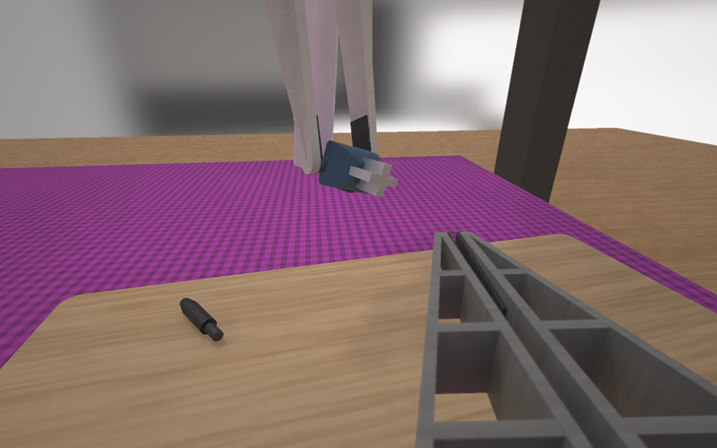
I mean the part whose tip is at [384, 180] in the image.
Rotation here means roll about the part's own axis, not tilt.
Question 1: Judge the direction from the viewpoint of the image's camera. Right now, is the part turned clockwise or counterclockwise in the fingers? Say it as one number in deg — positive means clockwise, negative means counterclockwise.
16
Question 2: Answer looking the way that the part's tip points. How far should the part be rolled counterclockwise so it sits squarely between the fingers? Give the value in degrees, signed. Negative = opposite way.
-16
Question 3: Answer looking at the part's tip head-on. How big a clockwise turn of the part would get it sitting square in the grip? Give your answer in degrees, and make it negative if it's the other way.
-16
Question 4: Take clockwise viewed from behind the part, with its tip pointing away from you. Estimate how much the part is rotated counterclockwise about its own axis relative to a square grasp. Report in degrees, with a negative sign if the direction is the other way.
16
